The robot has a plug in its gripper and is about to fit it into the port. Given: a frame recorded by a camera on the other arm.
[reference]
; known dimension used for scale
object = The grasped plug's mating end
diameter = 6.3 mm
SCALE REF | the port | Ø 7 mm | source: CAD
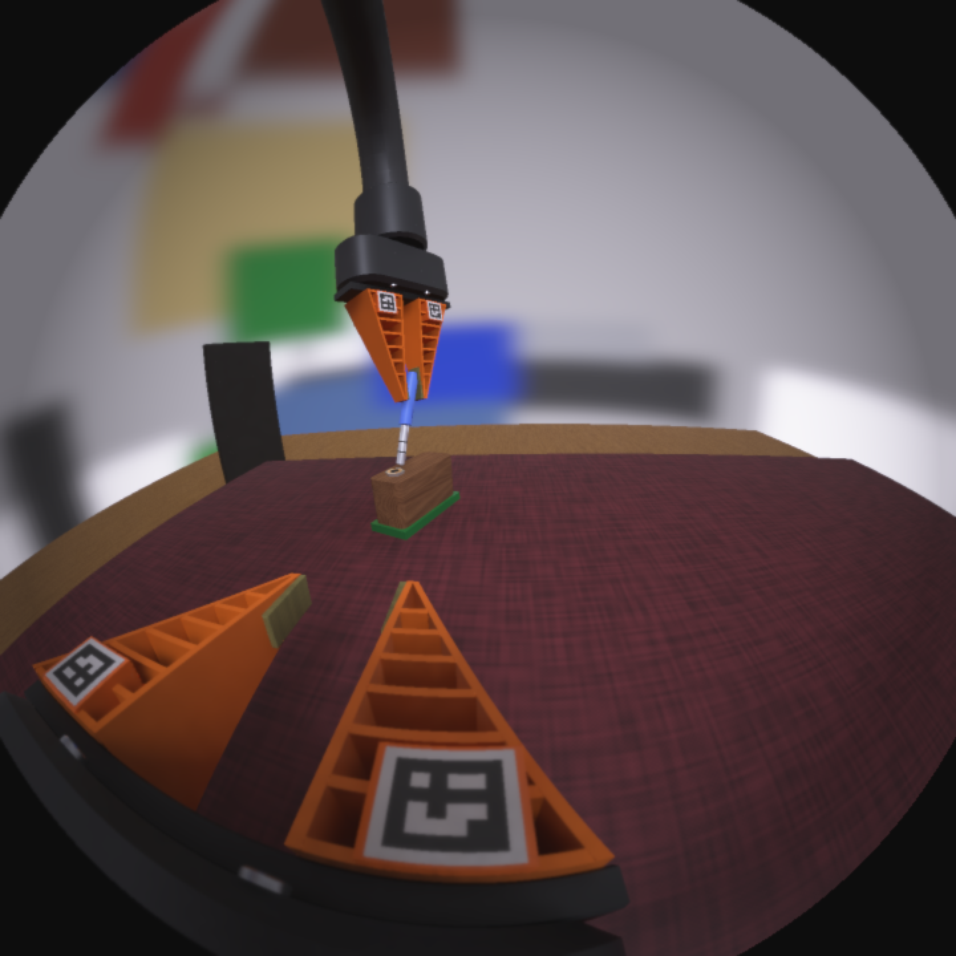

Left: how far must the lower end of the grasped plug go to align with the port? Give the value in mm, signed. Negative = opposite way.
5
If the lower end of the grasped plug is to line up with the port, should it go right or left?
left
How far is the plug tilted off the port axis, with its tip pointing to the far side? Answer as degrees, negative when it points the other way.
-16
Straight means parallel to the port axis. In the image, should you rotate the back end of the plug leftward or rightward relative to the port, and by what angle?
Leftward, 13°
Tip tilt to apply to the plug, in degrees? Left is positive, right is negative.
-13°
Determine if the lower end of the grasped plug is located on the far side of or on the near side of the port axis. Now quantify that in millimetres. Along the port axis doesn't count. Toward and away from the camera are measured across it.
Hard to tell from this view: somewhere between 7 mm to the near side and 7 mm to the far side. A closer look or another angle would help.
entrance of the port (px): (394, 471)
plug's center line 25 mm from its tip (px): (404, 431)
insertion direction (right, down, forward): [0.04, 0.94, 0.35]
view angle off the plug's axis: 89°
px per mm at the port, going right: 1.3
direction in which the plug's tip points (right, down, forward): [-0.11, 0.99, 0.02]
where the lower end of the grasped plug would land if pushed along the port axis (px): (401, 471)
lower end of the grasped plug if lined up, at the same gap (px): (393, 465)
